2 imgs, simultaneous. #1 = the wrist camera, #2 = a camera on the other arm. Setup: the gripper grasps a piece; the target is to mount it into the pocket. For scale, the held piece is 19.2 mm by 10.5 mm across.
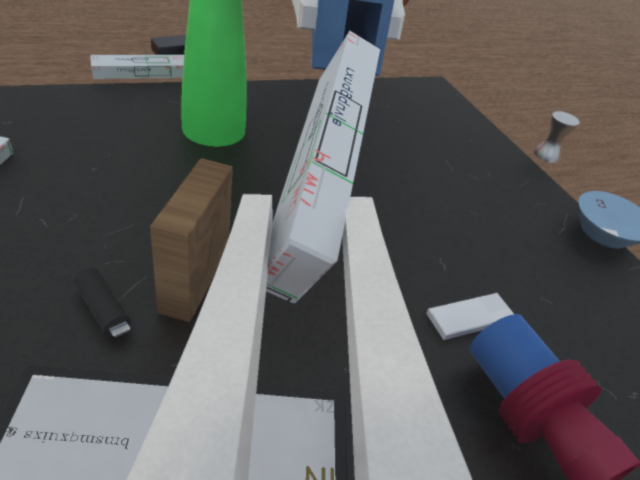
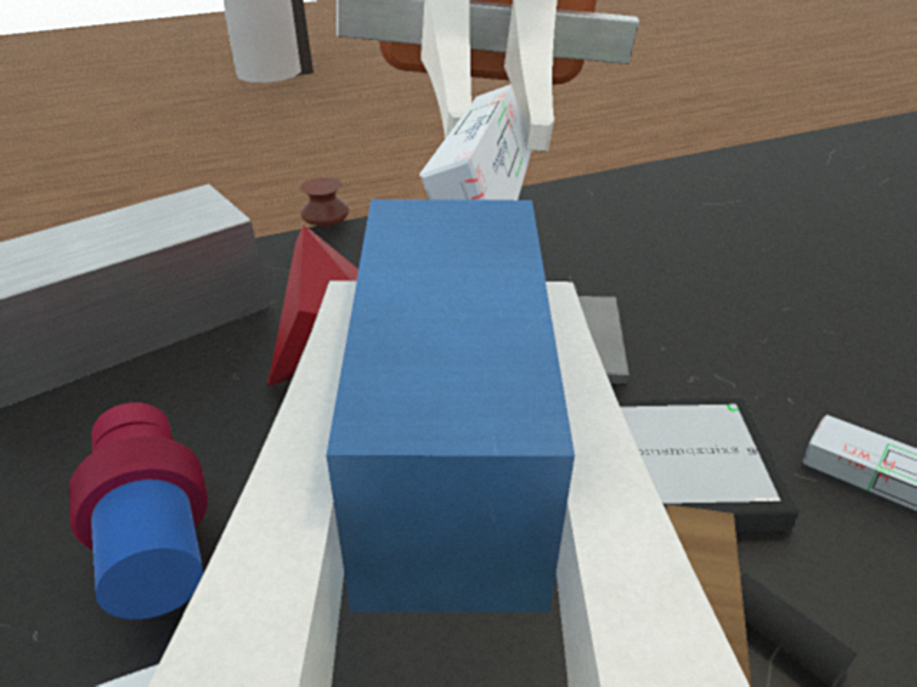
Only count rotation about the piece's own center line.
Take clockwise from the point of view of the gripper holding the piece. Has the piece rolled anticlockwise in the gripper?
no
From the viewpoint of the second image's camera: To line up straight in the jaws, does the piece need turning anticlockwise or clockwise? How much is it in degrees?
25.9° clockwise
